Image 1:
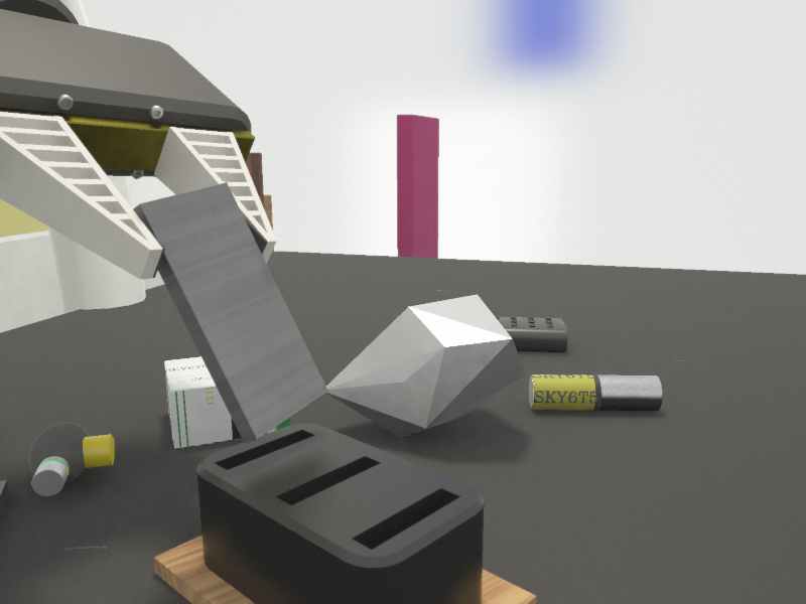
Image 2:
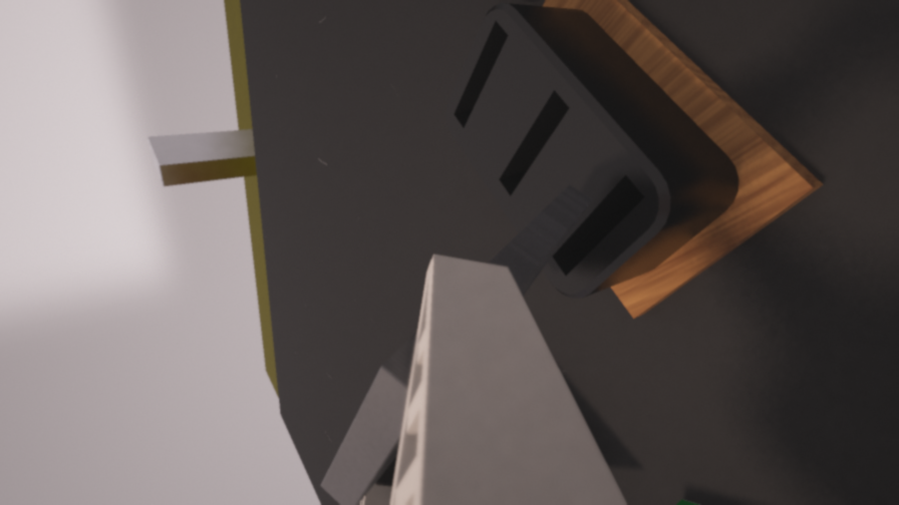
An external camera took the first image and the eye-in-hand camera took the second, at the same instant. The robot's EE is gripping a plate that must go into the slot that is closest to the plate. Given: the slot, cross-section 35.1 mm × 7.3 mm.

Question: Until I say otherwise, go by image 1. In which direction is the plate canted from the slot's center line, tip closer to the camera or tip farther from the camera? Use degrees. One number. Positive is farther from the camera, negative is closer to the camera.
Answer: -13
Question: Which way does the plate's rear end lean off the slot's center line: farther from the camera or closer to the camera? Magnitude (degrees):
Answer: farther, 13°
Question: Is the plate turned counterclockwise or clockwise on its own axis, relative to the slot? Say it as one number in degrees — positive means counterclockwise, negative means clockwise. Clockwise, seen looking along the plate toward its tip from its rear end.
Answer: 8
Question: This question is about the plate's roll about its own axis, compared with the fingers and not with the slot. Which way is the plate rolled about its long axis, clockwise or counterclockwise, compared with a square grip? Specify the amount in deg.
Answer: clockwise, 2°
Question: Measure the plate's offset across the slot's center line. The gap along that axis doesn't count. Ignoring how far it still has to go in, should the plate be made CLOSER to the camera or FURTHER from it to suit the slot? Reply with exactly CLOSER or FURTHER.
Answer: CLOSER
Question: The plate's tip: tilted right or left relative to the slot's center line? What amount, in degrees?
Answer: right, 23°
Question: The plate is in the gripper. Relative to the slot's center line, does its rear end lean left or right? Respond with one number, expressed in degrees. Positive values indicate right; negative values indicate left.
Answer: -23
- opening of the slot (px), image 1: (267,448)
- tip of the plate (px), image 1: (288,416)
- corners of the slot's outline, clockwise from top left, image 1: (213,463), (302,429), (315,435), (226,470)
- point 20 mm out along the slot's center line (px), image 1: (264,390)
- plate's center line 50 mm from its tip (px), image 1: (220,277)
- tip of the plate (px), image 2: (546,242)
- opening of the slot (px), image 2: (593,230)
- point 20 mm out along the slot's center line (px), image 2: (539,245)
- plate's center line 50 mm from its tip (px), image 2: (459,341)
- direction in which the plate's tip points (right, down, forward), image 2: [0.50, -0.39, 0.77]
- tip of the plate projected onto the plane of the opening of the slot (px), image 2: (572,235)
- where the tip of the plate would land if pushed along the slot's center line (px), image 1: (290,445)
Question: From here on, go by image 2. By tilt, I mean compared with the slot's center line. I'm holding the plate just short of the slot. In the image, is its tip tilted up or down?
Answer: Up
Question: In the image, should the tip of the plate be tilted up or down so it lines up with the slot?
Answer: down
